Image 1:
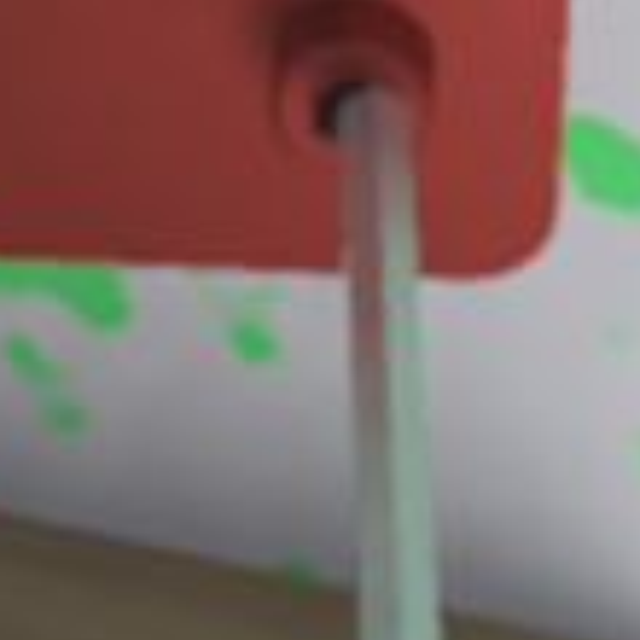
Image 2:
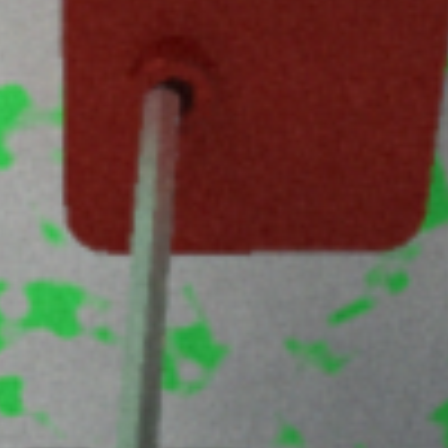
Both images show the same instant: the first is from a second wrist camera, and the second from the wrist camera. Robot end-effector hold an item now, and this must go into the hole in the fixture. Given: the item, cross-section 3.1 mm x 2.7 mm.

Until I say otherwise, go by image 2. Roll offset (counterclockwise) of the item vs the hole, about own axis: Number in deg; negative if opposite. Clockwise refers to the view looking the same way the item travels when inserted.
0.0

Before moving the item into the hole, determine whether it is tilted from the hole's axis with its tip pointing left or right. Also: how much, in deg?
4.1° right

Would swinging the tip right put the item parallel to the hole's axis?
No

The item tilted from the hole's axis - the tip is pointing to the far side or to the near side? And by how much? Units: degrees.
2.9° to the near side

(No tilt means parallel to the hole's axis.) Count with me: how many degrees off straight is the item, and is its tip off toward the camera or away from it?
2.9 degrees, toward the camera.
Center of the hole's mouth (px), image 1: (350, 115)
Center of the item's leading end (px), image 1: (373, 115)
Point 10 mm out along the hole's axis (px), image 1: (339, 271)
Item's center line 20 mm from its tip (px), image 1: (388, 420)
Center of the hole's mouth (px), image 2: (174, 98)
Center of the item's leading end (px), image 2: (162, 102)
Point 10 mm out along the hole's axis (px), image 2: (178, 161)
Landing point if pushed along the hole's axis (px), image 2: (162, 101)
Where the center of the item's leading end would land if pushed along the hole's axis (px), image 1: (374, 111)

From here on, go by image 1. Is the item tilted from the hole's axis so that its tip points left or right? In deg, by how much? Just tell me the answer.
3.7° left

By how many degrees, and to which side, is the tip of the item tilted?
3.7° to the left

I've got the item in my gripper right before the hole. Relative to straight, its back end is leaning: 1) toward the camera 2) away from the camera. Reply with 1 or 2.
1

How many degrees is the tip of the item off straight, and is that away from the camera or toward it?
3.4°, away from the camera
